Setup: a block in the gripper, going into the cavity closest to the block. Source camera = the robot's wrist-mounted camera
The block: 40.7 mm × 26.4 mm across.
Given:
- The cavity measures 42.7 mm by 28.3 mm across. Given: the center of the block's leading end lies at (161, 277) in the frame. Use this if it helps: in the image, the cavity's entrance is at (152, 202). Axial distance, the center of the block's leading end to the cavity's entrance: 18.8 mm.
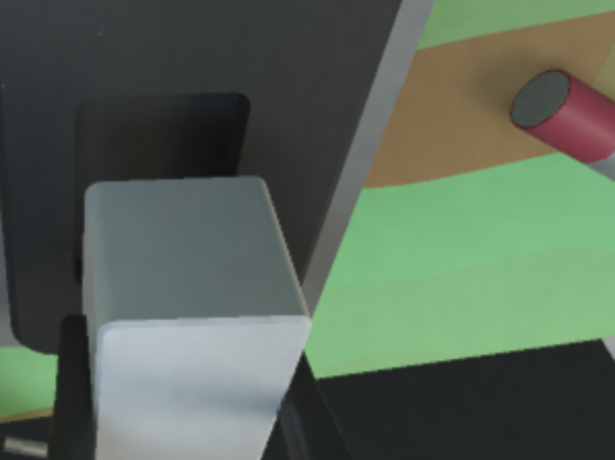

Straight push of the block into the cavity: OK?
Yes. It's lined up and straight, so slide it straight in.
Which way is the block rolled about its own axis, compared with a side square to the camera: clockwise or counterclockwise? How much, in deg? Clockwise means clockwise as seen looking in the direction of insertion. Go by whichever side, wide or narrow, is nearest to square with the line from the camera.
clockwise, 13 degrees
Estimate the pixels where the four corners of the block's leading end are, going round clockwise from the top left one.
(89, 183), (262, 176), (218, 351), (84, 356)
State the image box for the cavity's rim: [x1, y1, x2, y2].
[73, 91, 254, 287]
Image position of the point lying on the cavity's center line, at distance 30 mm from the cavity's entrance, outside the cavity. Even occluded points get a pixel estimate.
(171, 325)
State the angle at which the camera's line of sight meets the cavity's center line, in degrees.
40 degrees
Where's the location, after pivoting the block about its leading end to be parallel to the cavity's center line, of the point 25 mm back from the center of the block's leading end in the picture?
(180, 399)
